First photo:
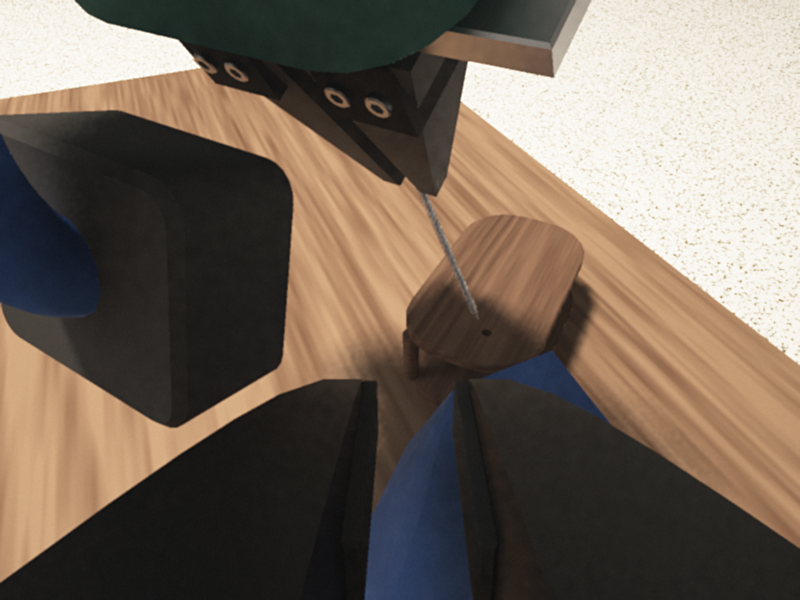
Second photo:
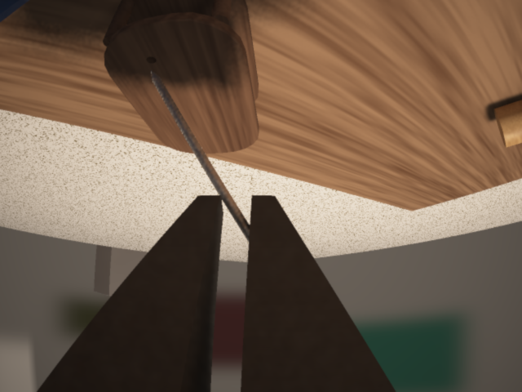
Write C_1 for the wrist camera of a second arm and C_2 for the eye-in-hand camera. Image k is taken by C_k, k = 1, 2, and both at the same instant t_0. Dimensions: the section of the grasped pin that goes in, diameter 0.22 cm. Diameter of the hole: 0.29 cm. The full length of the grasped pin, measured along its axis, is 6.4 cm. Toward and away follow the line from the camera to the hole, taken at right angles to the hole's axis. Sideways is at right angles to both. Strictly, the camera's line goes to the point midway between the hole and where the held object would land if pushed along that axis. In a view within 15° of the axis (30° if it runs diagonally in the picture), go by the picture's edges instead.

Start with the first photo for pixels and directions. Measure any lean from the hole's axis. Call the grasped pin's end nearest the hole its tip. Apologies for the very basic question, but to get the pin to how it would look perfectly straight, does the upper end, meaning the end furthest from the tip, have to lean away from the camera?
No

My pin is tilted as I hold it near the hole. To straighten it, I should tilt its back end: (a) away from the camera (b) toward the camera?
b

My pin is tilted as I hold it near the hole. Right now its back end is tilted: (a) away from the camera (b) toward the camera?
a

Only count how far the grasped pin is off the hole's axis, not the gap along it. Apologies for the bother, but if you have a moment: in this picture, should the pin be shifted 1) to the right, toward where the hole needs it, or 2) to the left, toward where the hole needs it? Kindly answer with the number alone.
1

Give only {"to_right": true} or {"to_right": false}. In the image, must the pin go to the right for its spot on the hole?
{"to_right": true}

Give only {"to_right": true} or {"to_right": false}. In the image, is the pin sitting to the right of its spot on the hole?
{"to_right": false}

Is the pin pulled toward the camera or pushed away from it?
pulled

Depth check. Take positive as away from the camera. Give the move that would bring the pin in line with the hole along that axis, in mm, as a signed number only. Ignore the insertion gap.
+1.5

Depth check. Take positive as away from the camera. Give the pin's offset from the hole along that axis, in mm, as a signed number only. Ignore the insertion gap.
-1.5

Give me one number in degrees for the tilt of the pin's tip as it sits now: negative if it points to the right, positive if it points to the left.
-26.8°
